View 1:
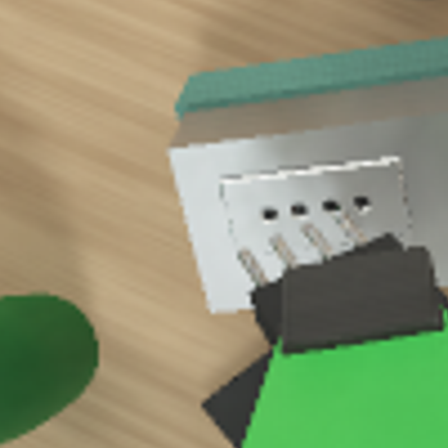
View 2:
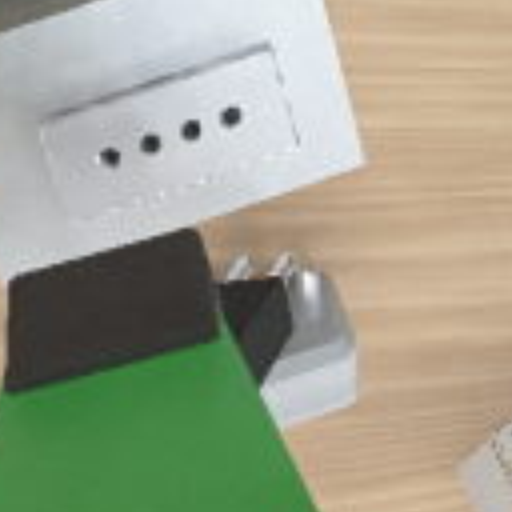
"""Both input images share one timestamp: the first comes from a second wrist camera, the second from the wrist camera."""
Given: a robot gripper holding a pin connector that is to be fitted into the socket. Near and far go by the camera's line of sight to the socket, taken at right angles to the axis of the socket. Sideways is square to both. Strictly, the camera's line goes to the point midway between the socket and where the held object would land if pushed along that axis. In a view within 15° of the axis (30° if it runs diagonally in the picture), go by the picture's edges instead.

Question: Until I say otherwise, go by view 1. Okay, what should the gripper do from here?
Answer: Swing the pin connector's back end 29.5 degrees left, pivoting on its tip. Move the pin connector 0.3 cm right and 0.7 cm away from the camera. Then guide it straight in.
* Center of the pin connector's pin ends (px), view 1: (291, 234)
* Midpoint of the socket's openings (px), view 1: (315, 209)
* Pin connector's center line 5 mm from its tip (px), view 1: (306, 253)
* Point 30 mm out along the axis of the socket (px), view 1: (298, 312)
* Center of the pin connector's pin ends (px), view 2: (224, 267)
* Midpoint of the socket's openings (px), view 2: (171, 138)
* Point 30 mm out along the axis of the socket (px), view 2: (220, 259)
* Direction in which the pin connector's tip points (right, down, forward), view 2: [0.43, -0.28, 0.86]
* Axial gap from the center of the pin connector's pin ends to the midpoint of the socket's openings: 2.0 cm
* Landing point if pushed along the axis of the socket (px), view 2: (192, 186)
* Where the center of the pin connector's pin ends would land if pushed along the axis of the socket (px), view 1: (303, 171)

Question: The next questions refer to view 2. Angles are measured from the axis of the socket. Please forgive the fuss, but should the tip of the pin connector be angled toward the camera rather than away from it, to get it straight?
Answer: Yes

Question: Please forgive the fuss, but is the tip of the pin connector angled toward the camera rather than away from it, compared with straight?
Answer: No

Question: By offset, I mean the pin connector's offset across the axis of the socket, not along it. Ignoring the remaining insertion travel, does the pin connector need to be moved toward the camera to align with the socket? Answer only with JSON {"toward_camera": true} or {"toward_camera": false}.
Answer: {"toward_camera": true}
